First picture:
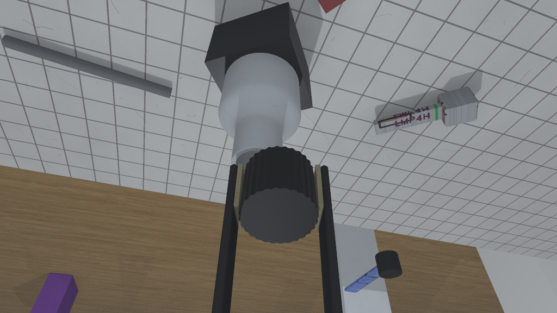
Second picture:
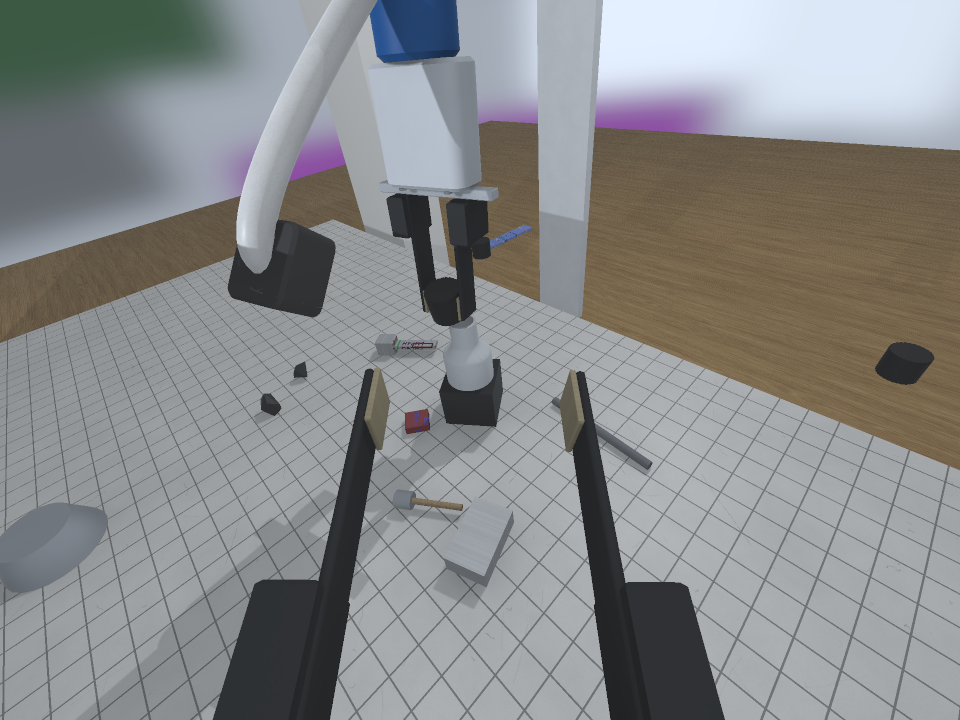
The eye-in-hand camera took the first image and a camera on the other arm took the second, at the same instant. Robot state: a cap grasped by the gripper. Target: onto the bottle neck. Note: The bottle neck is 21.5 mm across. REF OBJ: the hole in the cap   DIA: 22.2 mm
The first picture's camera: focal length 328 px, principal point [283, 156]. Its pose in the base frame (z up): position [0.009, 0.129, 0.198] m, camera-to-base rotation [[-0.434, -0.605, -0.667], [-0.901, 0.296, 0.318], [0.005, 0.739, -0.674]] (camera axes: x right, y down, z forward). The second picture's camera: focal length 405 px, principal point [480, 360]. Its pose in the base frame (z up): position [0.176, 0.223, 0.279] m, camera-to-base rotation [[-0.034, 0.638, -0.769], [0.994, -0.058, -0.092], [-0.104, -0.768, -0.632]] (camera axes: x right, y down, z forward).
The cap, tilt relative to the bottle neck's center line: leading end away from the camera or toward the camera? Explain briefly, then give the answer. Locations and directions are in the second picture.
If it were straight, the cap would be seen about 58° from end-on
It's seen about 49° from end-on
Its rear end leans 58 - 49 = 9° toward the camera, so its leading end points away from the camera
Answer: away

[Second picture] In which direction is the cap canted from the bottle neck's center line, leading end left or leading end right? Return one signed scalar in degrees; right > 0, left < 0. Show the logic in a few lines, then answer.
Leading end at [450, 313]
20 mm back along its center line: [443, 293]
If it were straight, that would be at [446, 290]
The difference has a component of 3.1 px left
At about 1.37 px/mm, that's 3.1 / 1.37 = 2.3 mm
Its rear end leans asin(2.3 / 20) = 7° that way, so its leading end points right
Answer: 7

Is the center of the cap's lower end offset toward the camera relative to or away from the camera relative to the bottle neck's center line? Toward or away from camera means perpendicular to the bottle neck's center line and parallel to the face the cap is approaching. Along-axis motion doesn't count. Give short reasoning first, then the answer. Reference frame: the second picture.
The second picture: leading end at [450, 313], bottle neck at [462, 321]
The first picture: leading end at [279, 174], bottle neck at [256, 165]
Let g be the gap along the axis, d the offset away from the second picture's camera, and s the offset to the right in the second picture
s ≈ -8.0 mm
In the second picture it looks 7.3 mm out along the axis: 0.83 g + 0.55 d + 0.01 s = 7.3
In the first picture it looks 9.2 mm across the axis (right is positive): 0.66 d - 0.75 s = 9.2
Solving: g = 5.7 mm, d = 4.8 mm
Answer: away
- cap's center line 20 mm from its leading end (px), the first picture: [278, 209]
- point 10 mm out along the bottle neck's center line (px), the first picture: [255, 184]
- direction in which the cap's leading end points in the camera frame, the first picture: [0.00, -0.59, 0.81]
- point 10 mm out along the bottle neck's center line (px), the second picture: [460, 309]
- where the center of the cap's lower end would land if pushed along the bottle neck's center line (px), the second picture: [451, 319]
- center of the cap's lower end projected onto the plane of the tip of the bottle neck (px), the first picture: [279, 163]

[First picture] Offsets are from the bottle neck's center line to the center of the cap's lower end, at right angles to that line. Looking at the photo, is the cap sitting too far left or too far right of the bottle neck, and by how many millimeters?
Too far right, 9.2 mm

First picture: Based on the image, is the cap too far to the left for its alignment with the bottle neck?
No
